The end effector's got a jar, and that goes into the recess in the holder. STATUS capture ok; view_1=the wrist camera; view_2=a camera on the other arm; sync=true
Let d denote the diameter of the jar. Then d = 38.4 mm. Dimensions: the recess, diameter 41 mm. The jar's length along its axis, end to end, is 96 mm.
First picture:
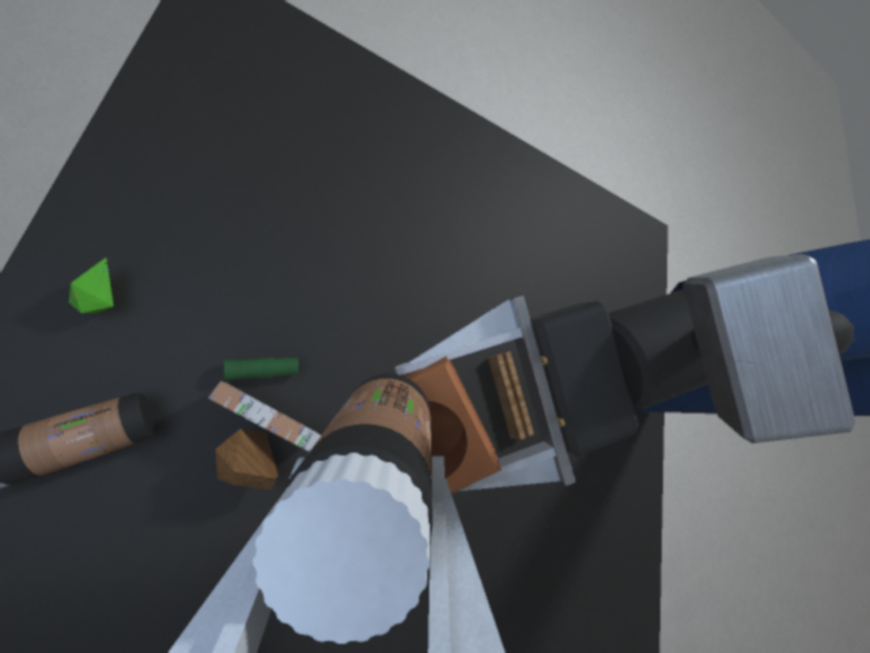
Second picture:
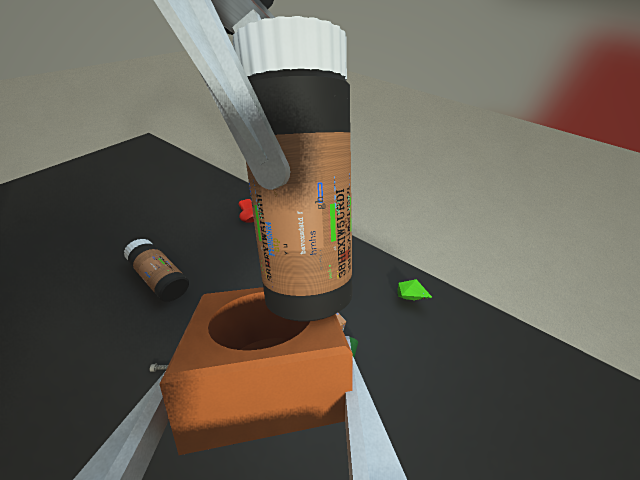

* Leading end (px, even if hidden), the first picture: (389, 412)
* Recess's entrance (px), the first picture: (424, 442)
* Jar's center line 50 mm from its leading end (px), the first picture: (373, 461)
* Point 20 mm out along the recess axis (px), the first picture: (422, 461)
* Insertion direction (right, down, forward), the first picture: [0.01, -0.09, 1.00]
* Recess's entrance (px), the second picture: (262, 315)
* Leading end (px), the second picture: (309, 297)
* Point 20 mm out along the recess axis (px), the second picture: (256, 270)
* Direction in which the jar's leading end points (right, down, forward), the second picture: [0.05, 0.94, 0.33]
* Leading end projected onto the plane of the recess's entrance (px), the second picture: (309, 299)
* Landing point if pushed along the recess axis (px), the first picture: (389, 412)

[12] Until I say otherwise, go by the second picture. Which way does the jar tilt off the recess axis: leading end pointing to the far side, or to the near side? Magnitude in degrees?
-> Far side, 2°

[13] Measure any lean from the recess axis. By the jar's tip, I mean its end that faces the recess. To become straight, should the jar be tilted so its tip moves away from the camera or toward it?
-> It should be tilted so its tip moves toward the camera.

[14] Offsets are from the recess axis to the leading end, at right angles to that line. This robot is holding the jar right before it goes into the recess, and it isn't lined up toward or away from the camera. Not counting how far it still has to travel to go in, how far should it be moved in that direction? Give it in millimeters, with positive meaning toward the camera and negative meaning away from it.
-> +8.5 mm

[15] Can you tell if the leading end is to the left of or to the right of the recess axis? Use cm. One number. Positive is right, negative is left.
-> 2.04

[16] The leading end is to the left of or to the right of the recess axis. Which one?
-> Right
